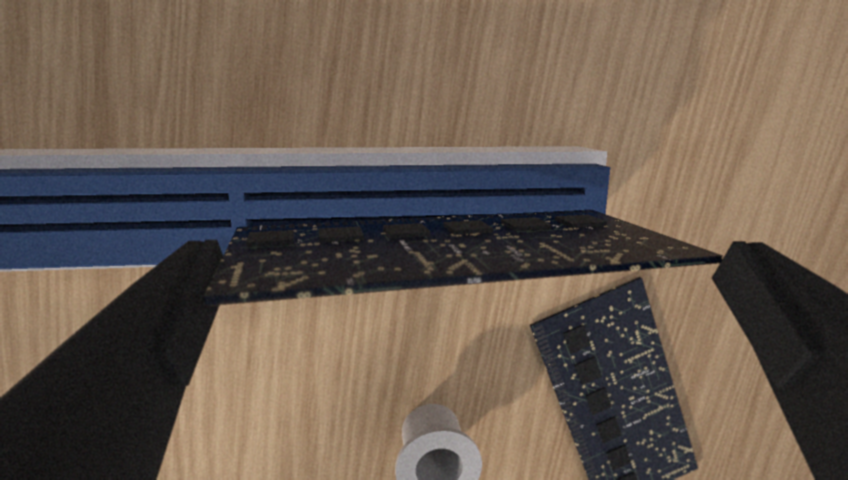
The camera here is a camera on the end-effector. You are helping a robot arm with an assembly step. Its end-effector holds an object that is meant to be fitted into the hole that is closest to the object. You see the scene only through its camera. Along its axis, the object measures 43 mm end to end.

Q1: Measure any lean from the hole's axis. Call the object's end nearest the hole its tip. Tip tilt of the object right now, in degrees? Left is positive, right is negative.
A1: +7.0°
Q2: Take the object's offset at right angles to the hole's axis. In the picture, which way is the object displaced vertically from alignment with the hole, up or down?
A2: Up
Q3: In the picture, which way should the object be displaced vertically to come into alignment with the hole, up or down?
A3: Down
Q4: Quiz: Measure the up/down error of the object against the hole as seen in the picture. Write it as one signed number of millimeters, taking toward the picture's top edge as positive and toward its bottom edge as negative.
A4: +2 mm
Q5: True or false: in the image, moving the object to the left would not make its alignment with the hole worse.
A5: True
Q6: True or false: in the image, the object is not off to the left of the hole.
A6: True
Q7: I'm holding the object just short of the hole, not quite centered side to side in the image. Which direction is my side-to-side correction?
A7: Leftward.
